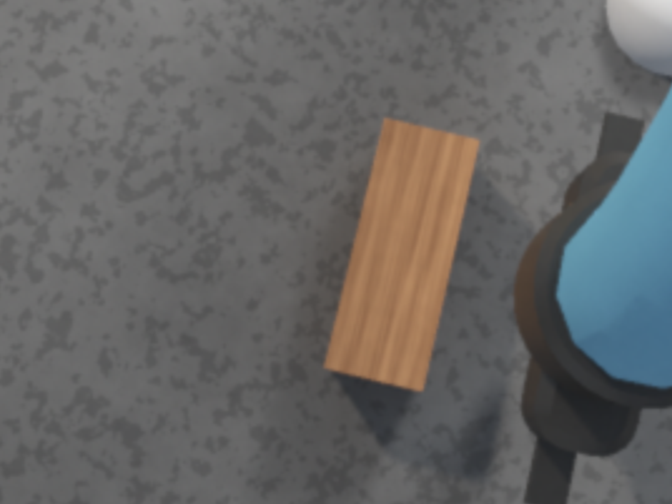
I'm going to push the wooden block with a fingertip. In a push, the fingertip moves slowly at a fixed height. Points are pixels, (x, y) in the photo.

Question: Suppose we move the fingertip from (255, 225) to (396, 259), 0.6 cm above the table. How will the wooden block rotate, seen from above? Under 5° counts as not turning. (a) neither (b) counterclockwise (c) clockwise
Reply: a
